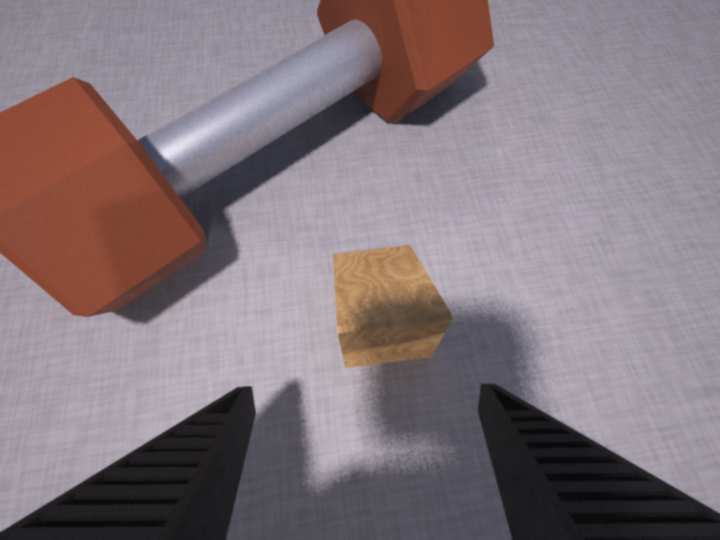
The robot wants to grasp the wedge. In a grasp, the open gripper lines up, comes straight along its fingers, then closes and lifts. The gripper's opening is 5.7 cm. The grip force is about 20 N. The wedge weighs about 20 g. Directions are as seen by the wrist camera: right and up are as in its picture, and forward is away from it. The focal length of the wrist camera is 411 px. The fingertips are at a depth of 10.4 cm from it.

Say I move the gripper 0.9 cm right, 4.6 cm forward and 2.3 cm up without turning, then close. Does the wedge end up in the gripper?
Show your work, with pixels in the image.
Open fingertips: (310, 297) and (466, 295)
Their height above the table: 1.0 cm
Way in: clear.
The fingers overlap it by 3.4 cm from their tips.
Width at the pads: 3.2 cm
Once gripped, the pads press on it head-on.
Weight: about 20 g
Center of mass: (383, 306)
The pads can hold that.
Answer: Yes
